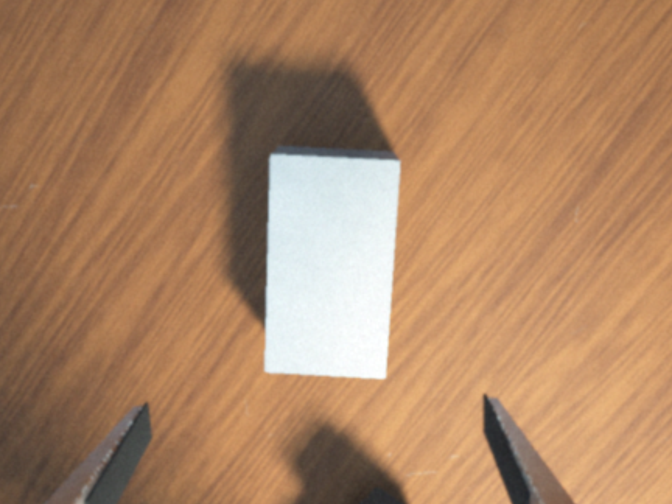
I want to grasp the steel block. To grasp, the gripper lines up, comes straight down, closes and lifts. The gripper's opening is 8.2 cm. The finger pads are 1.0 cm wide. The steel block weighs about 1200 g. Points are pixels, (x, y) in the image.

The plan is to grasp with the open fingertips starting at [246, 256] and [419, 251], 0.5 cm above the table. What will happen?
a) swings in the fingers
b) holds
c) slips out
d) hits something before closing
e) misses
b
